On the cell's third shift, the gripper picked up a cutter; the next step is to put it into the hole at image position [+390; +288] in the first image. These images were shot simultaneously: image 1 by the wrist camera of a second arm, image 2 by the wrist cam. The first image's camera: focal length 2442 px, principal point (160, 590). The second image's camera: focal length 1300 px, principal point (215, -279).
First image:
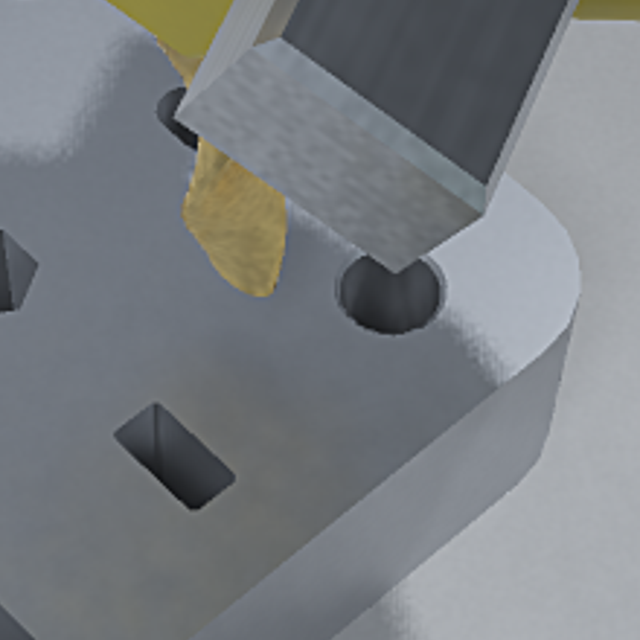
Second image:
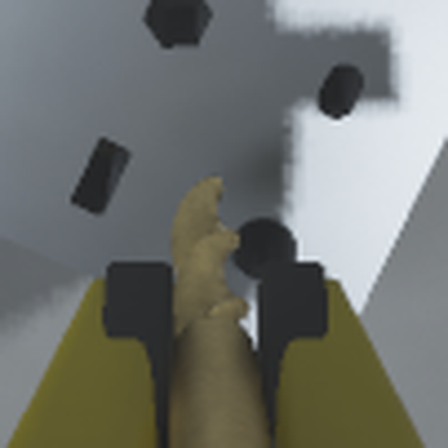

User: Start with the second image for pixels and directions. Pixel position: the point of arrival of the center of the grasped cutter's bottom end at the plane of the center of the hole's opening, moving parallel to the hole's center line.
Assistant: (202, 177)

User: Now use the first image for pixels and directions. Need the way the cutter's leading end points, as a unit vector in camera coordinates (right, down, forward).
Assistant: [0.11, 0.51, 0.85]

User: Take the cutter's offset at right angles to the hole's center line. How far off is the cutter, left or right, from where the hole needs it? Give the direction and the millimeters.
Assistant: 10.7 mm left

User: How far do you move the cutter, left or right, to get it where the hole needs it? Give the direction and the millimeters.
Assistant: 10.7 mm right

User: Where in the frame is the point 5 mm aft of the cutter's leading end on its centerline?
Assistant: (234, 217)

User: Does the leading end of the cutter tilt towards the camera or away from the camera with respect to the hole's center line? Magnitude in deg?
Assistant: Towards, 3°

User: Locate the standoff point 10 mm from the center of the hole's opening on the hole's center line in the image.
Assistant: (399, 204)

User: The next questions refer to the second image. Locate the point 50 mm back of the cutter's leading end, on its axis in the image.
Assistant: (218, 420)

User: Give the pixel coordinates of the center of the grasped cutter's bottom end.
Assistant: (202, 204)

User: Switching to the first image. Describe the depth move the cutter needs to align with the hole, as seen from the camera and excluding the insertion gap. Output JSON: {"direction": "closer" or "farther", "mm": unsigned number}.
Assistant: {"direction": "farther", "mm": 3.9}

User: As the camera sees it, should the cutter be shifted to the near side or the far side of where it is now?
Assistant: the far side

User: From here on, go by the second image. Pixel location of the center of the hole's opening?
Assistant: (263, 251)

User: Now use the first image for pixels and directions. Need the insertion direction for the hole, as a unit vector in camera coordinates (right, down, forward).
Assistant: [0.02, 0.47, 0.88]

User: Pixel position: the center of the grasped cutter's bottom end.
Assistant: (240, 264)

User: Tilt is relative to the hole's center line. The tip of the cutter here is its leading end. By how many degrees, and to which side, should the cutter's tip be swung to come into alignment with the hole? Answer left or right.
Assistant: 5 degrees, left

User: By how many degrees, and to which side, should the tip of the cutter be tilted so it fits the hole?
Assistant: 5° to the left

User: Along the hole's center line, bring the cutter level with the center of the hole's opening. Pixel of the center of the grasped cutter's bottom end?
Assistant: (239, 325)

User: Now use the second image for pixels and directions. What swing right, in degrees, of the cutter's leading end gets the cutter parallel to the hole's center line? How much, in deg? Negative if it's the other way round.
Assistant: +1
